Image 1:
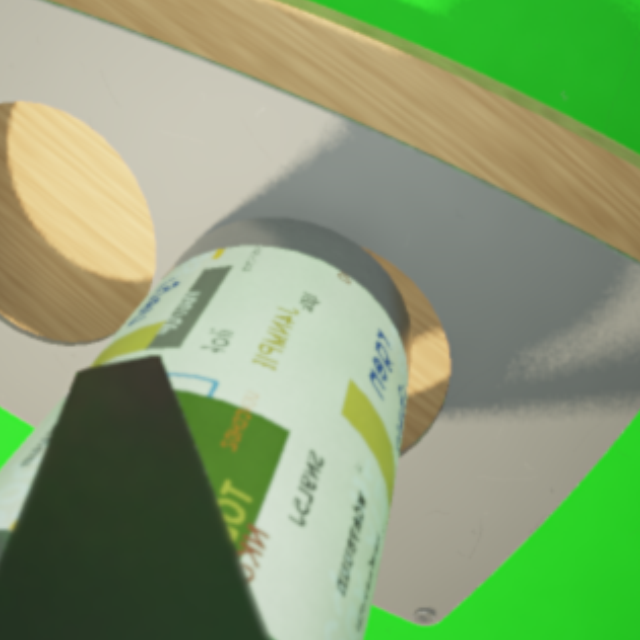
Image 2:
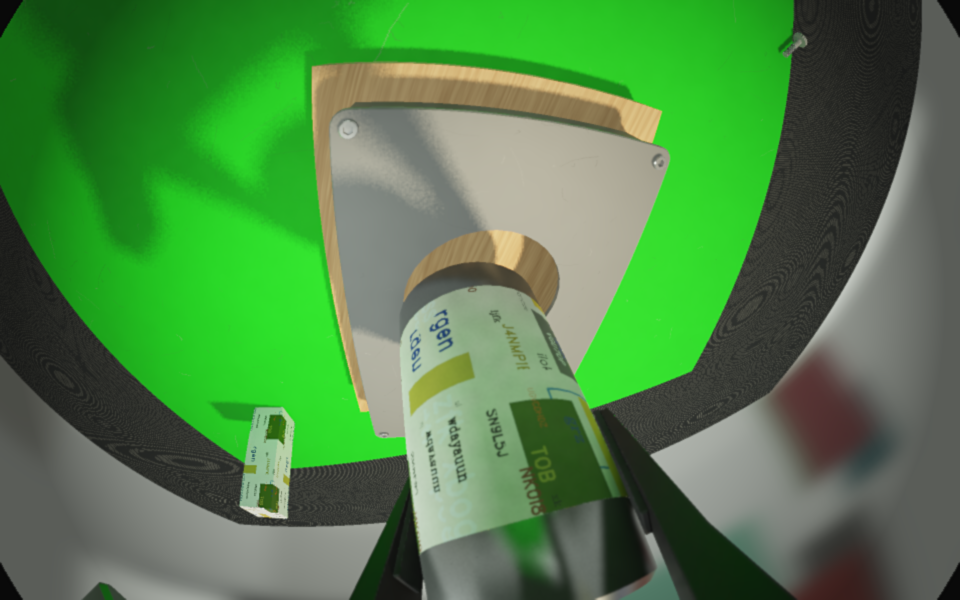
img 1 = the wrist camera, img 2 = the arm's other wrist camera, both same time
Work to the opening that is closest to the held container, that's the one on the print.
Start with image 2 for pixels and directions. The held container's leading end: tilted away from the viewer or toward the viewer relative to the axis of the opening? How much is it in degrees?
Away, 2.1°
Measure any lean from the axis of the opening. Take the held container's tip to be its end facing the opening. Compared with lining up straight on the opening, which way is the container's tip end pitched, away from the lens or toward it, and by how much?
Away from the lens, 2.1°
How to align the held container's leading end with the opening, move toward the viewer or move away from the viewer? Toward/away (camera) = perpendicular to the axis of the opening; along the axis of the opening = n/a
Toward
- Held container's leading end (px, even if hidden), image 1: [283, 334]
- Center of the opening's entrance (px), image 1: [305, 367]
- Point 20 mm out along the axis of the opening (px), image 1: [280, 425]
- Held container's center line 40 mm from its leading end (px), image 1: [224, 466]
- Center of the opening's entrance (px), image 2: [484, 300]
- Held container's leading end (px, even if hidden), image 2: [468, 316]
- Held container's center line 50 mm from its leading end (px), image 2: [499, 435]
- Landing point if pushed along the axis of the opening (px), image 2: [467, 314]
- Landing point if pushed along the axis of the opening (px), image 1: [284, 331]
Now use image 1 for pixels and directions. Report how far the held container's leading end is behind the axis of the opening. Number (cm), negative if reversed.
-0.58
